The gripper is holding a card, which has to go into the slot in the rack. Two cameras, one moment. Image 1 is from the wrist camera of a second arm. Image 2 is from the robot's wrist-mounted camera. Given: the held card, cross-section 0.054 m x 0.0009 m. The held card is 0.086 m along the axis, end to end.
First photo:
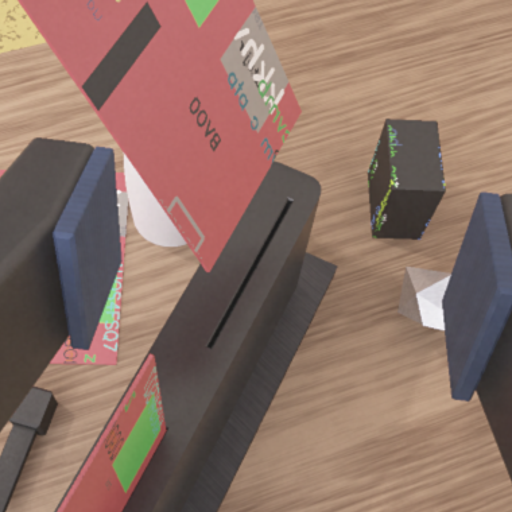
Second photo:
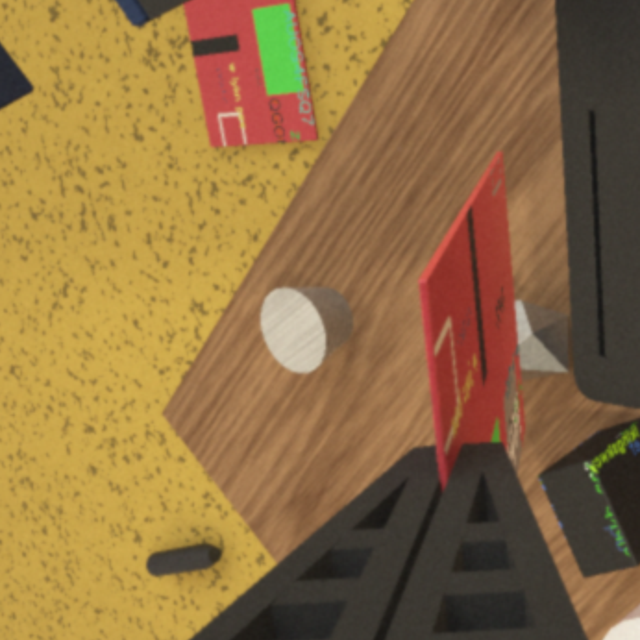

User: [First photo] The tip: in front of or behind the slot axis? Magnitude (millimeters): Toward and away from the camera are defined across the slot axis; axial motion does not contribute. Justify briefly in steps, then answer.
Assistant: The first photo: tip at [257, 187], slot at [251, 269]
The second photo: tip at [512, 294], slot at [596, 238]
Let g be the gap along the axis, d the offset away from the first photo's camera, and s the offset to the right in the first photo
s ≈ -1.3 mm
In the first photo it looks 20.2 mm out along the axis: 0.48 g + 0.88 d + 0.01 s = 20.2
In the second photo it looks 3.5 mm across the axis (down is positive): 1.0 d - 0.08 s = 3.5
Solving: g = 35.9 mm, d = 3.4 mm
So: Behind, 3.4 mm

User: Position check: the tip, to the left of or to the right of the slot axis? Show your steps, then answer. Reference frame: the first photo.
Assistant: Tip at [257, 187], slot at [251, 269]
Gap along the axis ≈ 35.7 mm
Pushed straight in, it lands at [248, 258]
Its miss has a component of 4.4 px to the left
Scale that way ≈ 3.44 px/mm
Offset = 4.4 / 3.44 = 1.3 mm
So: Left

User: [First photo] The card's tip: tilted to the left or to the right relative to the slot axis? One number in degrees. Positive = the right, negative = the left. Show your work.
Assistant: Tip at [257, 187]
50 mm back along its center line: [159, 8]
If it were straight, that would be at [276, 29]
The difference has a component of 122.6 px to the left
At about 5.22 px/mm, that's 122.6 / 5.22 = 23.5 mm
Its rear end leans asin(23.5 / 50) = 28° that way, so its tip points to the right
So: 28

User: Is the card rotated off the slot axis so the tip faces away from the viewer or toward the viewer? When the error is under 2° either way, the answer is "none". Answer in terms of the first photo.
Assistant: Toward
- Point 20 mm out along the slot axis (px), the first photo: [256, 233]
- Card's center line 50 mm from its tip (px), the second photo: [483, 395]
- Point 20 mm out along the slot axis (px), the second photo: [546, 259]
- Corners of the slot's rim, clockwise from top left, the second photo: [587, 116], [593, 116], [603, 353], [598, 352]
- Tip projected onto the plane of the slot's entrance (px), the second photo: [605, 251]

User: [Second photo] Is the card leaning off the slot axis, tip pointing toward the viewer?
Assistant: No

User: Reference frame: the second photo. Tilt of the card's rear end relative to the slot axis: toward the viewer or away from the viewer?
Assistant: Toward

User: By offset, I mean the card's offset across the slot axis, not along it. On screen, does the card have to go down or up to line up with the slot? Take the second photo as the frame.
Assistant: Up
